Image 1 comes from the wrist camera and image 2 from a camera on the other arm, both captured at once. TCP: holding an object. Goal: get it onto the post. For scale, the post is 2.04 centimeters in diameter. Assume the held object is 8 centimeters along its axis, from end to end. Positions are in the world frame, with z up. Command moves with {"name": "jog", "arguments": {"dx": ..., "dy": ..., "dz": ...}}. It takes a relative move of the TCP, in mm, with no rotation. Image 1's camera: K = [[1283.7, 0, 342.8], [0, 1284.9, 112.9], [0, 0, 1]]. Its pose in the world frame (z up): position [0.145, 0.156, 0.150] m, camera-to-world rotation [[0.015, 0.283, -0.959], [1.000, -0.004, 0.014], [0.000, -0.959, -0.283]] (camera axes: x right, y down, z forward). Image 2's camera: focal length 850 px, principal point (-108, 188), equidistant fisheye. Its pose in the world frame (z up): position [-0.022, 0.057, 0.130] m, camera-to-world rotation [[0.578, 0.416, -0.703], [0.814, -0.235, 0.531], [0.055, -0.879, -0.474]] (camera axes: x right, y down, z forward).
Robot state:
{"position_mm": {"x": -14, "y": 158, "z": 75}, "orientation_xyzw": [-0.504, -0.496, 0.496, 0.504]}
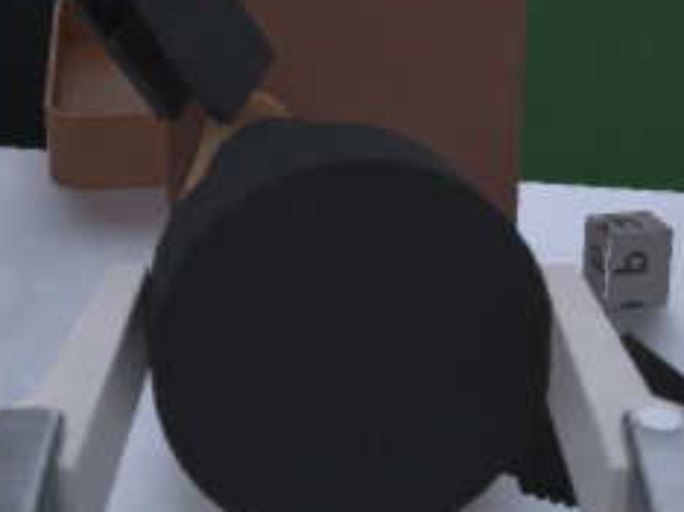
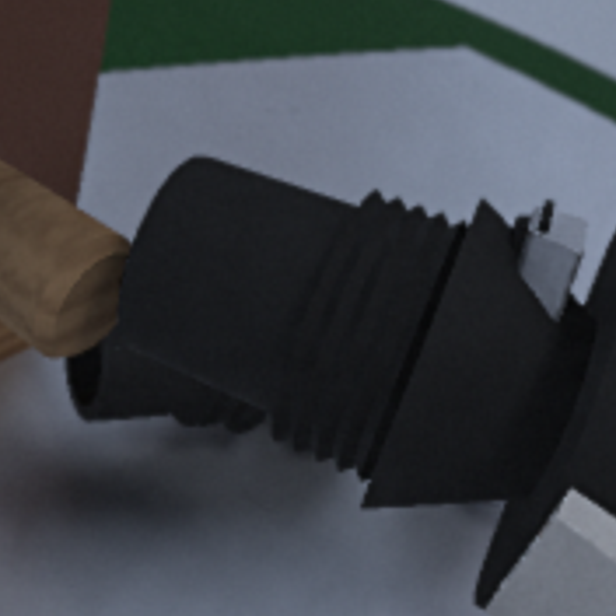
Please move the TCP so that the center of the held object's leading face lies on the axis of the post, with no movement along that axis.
{"name": "jog", "arguments": {"dx": 0, "dy": -10, "dz": -7}}
